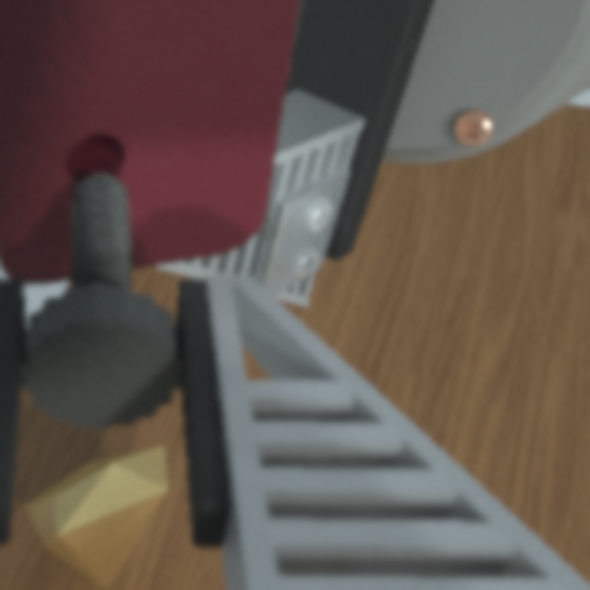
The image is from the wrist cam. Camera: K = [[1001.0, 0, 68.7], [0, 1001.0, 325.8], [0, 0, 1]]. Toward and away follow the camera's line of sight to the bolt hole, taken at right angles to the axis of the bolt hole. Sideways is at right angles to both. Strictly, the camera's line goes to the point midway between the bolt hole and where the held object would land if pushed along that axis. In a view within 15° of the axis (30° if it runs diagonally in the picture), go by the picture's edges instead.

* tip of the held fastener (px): (101, 196)
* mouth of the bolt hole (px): (96, 160)
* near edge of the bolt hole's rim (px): (85, 137)
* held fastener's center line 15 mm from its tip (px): (101, 312)
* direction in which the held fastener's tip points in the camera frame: [0.02, -0.70, 0.71]
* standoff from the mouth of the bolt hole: 3 mm
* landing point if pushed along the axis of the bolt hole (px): (91, 175)
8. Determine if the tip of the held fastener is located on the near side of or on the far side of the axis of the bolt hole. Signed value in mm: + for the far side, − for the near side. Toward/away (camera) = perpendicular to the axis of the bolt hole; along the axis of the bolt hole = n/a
1
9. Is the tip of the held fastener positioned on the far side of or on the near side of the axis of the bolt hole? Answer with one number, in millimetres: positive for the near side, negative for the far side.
-1
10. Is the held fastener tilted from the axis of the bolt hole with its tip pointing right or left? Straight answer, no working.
right
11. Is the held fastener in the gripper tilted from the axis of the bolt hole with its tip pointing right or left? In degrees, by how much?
14° right
